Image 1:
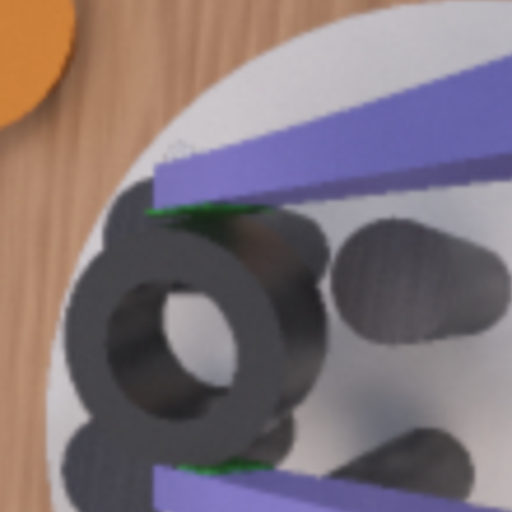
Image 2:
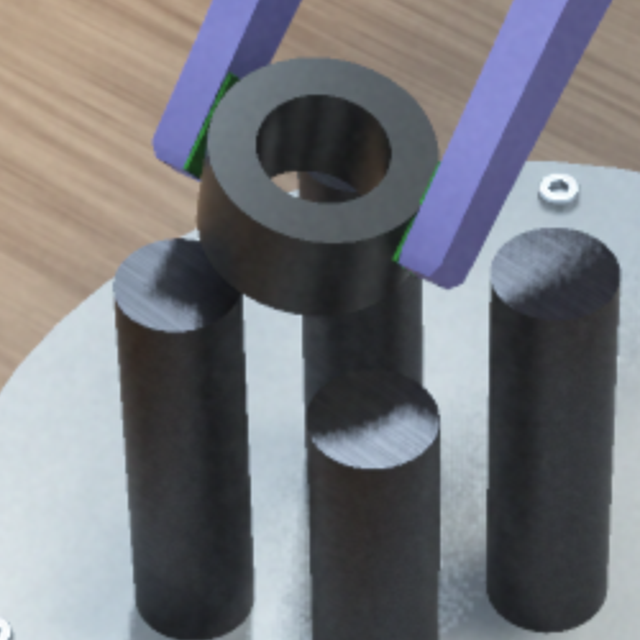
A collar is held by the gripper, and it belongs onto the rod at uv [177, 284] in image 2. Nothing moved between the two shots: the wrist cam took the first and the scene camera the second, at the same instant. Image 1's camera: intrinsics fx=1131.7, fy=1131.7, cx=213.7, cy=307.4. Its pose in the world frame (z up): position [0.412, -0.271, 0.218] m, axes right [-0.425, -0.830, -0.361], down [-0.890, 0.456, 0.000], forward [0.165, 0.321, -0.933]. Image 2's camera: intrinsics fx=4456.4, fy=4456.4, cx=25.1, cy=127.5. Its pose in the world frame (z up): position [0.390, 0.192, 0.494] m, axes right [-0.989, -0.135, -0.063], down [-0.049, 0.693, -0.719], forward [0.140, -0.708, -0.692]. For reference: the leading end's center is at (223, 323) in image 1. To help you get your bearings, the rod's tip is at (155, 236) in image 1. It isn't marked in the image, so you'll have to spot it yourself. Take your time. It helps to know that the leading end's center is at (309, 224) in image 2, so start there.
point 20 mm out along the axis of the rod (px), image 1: (92, 226)
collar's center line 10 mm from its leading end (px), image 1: (192, 339)
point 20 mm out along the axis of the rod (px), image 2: (171, 177)
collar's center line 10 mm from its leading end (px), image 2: (317, 179)
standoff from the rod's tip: 0.0067 m
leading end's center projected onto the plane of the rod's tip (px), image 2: (310, 259)
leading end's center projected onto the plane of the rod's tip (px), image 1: (240, 323)

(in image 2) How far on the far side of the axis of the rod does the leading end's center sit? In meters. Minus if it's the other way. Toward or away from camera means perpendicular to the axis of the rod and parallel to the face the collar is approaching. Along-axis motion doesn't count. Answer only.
+0.0036

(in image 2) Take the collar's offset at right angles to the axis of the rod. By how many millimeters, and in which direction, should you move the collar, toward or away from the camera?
3.6 mm toward the camera

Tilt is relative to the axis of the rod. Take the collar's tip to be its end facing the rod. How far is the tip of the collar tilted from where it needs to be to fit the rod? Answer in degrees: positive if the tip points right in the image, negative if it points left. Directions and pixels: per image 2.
-7°

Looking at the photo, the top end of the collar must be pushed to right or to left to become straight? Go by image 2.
left

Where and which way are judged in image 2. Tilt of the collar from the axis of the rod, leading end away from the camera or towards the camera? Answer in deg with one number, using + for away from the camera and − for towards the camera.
+9

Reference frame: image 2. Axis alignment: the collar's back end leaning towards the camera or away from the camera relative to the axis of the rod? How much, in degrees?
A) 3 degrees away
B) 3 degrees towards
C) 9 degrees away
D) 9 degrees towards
D
